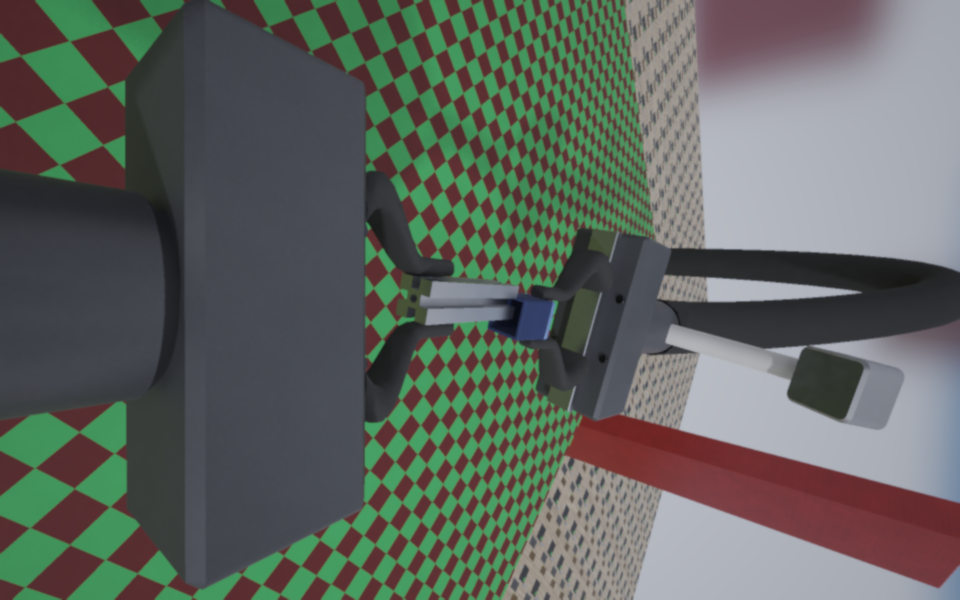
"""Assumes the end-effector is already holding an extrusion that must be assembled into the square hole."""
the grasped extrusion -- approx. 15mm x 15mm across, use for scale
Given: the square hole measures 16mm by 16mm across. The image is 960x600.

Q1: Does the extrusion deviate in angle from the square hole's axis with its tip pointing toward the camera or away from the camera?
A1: away
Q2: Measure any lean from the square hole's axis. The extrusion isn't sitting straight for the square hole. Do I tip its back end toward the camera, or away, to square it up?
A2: Away
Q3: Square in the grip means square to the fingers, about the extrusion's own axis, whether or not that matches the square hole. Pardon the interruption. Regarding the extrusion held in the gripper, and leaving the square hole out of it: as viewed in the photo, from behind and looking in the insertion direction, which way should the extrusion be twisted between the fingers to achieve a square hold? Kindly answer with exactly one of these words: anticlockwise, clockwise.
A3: anticlockwise
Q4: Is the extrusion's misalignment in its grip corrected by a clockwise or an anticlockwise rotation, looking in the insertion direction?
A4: Anticlockwise
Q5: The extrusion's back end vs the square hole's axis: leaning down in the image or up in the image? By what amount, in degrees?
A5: down, 2°
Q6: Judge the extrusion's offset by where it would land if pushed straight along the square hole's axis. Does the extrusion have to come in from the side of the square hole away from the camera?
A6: Yes
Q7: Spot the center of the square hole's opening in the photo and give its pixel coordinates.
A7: x=505, y=315
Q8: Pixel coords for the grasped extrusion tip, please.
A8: x=501, y=298
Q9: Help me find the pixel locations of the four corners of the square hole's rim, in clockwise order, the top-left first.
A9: x=496, y=293, x=523, y=302, x=515, y=337, x=489, y=326
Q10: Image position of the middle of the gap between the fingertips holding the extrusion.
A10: x=446, y=297
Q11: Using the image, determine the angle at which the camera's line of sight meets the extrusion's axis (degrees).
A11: 33°
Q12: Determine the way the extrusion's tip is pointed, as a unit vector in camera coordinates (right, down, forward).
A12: [0.62, -0.01, 0.79]
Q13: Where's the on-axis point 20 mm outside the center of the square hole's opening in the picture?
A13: x=475, y=314
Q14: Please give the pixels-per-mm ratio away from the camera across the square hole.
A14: 1.7
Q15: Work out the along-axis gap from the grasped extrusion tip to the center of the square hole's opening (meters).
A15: 0.0012 m
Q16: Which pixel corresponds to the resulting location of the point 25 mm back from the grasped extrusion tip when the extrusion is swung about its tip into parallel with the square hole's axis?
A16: x=462, y=295
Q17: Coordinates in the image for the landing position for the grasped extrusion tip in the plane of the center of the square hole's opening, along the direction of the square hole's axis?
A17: x=503, y=299
